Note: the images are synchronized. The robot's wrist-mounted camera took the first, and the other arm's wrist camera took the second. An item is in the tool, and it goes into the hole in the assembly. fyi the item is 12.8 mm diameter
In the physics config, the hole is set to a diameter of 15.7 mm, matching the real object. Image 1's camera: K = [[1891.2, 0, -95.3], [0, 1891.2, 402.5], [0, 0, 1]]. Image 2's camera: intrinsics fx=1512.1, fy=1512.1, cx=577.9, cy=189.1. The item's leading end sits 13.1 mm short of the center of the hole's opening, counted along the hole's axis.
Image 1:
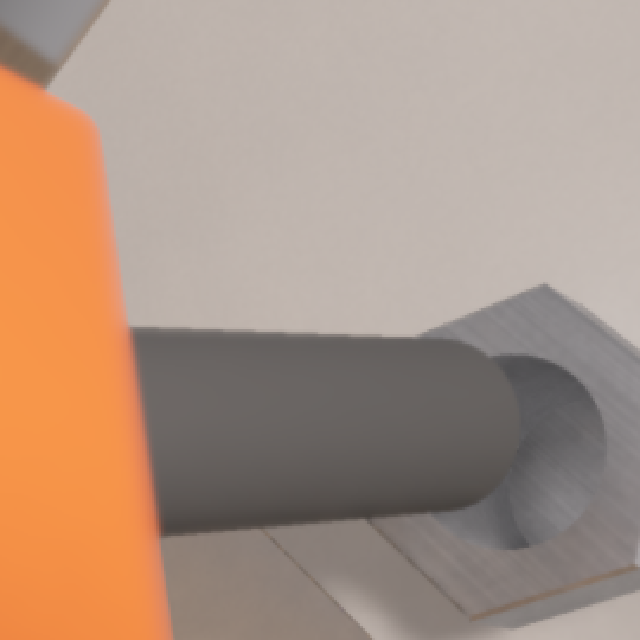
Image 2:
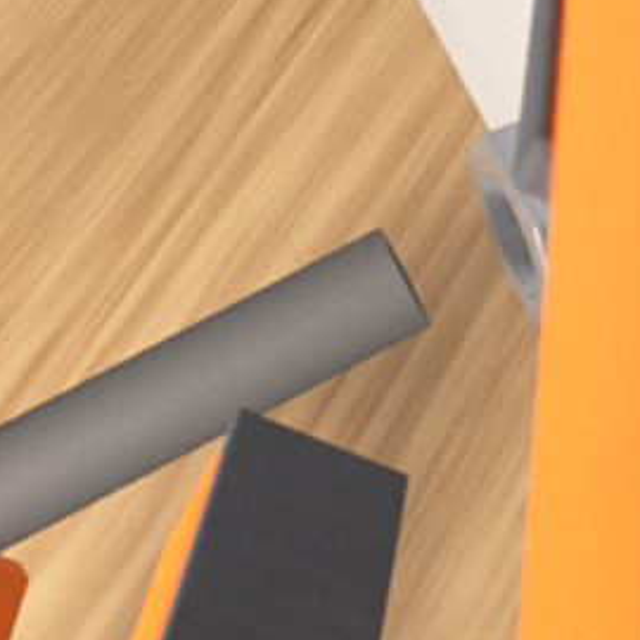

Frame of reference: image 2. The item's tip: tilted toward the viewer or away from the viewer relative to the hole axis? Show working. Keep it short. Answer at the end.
If it were straight, the item would be seen about 83° from end-on
It's seen about 93° from end-on
Its tail end leans 93 - 83 = 10° away from the viewer, so its tip points toward the viewer
=> toward

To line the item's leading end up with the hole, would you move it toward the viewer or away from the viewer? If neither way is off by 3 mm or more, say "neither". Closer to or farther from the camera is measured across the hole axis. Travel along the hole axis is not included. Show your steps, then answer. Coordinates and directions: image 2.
Image 2: tip at [405, 276], hole at [510, 236]
Image 1: tip at [439, 425], hole at [506, 451]
Let g be the gap along the axis, d the offset away from image 2's camera, and s the offset downward in image 2
s ≈ -0.2 mm
In image 2 it looks 12.9 mm out along the axis: 0.98 g + 0.19 d = 12.9
In image 1 it looks -0.1 mm across the axis (down is positive): 0.66 d + 0.75 s = -0.1
Solving: g = 13.1 mm, d = 0.1 mm
=> neither

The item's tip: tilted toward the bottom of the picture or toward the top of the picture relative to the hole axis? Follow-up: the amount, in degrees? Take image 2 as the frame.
6° up
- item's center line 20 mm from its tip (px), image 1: [284, 429]
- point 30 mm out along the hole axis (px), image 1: [342, 388]
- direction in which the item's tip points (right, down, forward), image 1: [0.71, 0.00, 0.70]
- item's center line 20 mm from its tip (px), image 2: [247, 358]
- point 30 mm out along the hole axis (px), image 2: [264, 334]
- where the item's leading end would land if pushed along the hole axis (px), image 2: [509, 234]
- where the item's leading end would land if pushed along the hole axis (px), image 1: [504, 449]

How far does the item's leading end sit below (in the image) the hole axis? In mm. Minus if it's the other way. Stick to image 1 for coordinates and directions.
-0.1

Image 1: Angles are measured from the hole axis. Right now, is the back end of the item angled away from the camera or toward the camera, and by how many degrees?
Away from the camera, 4 degrees

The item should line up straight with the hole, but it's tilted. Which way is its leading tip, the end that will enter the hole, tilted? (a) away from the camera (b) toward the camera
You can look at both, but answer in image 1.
b
